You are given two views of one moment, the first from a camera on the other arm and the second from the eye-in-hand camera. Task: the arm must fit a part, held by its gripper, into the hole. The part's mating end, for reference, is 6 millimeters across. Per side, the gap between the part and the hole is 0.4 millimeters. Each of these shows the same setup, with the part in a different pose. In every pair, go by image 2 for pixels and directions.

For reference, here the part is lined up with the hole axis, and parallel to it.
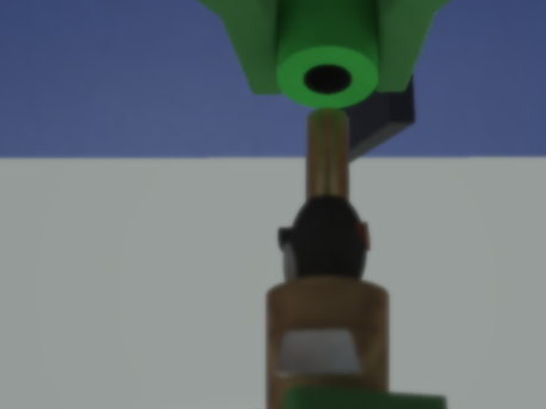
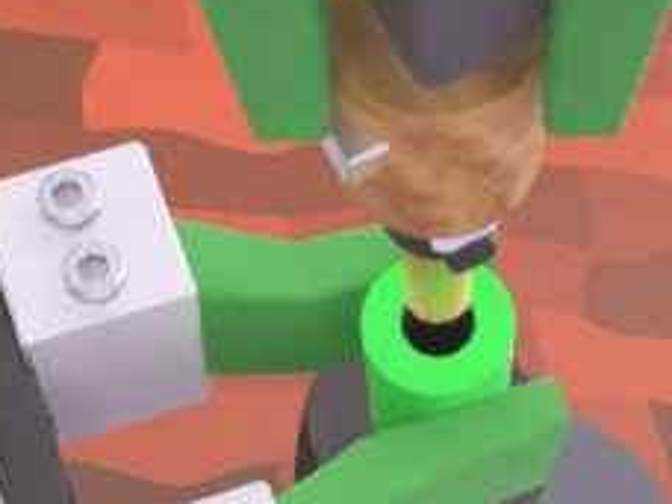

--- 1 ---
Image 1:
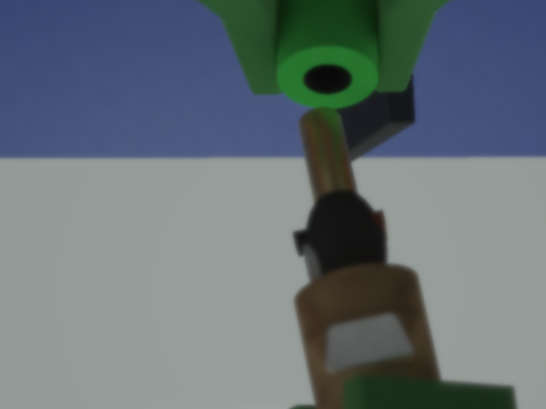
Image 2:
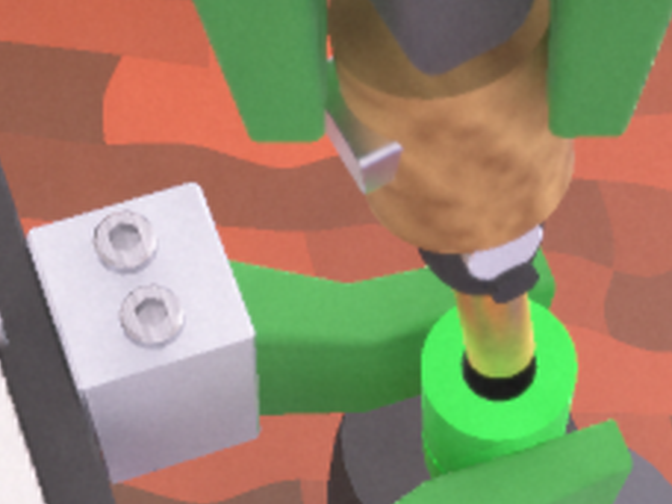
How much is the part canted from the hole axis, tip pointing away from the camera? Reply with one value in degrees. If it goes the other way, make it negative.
-8
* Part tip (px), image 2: (500, 349)
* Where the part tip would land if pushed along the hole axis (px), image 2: (498, 379)
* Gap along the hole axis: 7.0 mm

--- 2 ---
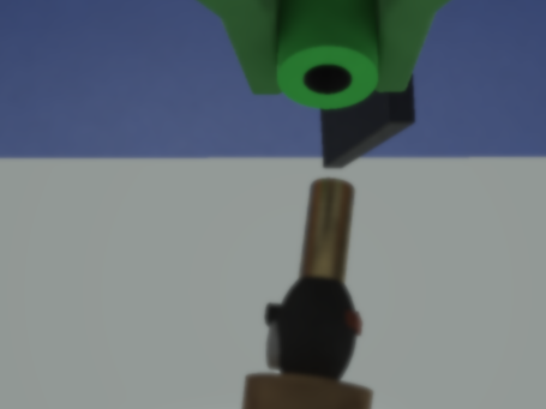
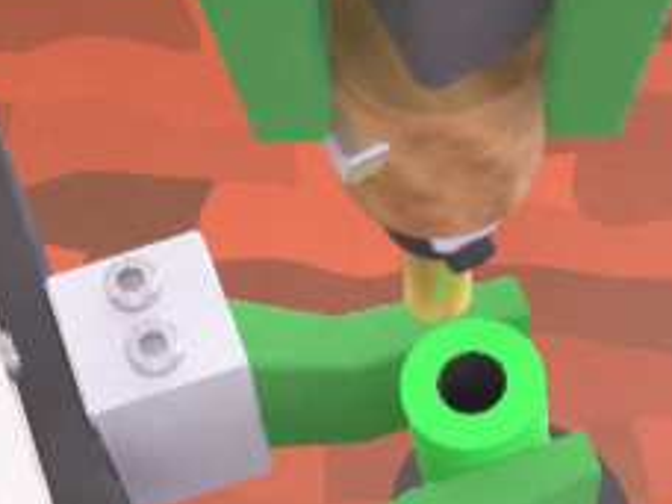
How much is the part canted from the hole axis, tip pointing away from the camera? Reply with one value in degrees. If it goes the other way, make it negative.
6
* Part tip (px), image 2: (437, 293)
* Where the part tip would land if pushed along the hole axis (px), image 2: (454, 382)
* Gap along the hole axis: 17.9 mm

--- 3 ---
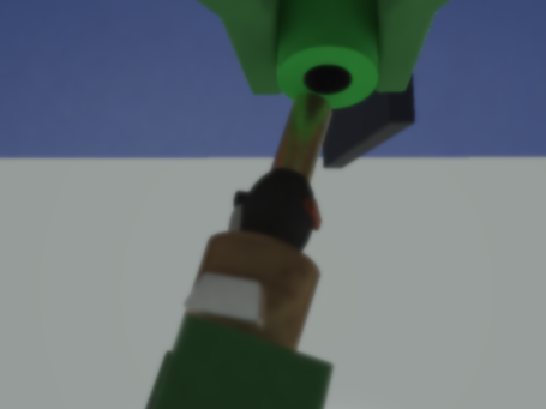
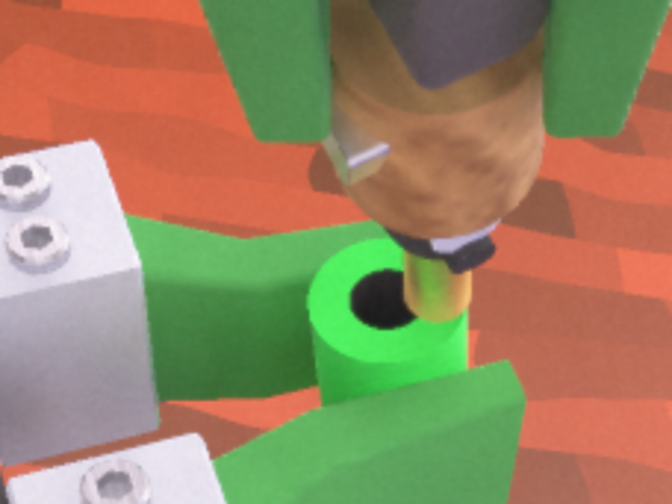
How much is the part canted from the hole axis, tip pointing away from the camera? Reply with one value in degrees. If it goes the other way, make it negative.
15
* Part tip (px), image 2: (437, 293)
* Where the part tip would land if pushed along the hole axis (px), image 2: (438, 304)
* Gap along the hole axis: 1.6 mm

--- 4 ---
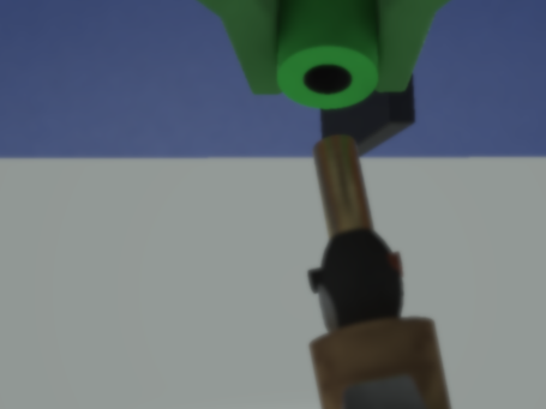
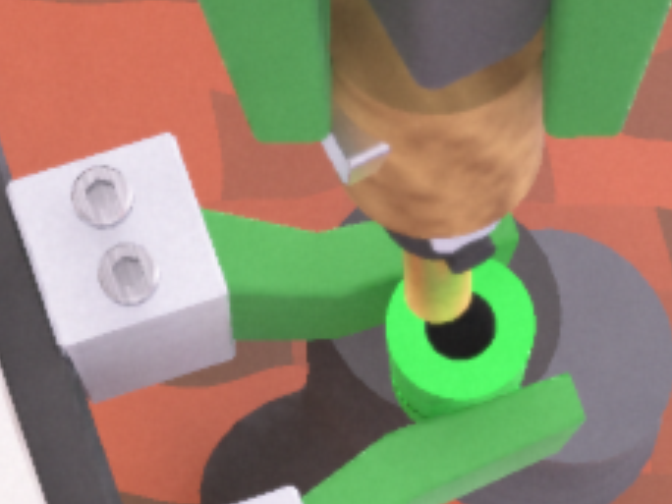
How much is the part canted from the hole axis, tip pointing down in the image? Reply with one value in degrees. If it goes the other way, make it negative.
10
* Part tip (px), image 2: (437, 293)
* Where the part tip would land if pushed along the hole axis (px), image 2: (436, 324)
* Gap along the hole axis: 12.0 mm

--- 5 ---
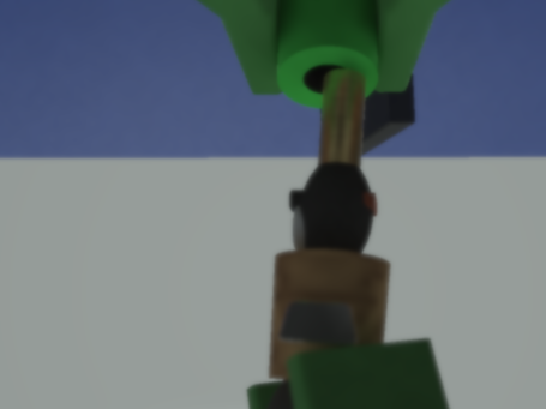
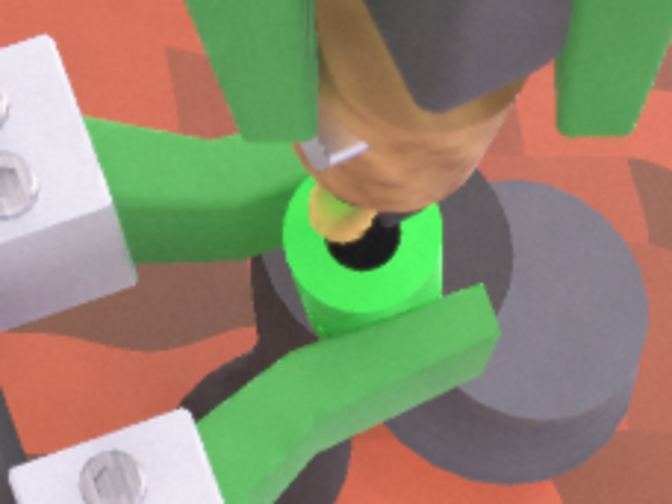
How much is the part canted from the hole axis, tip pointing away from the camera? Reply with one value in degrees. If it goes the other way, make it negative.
2
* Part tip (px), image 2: (339, 210)
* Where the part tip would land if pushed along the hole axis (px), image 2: (340, 212)
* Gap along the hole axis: 0.7 mm
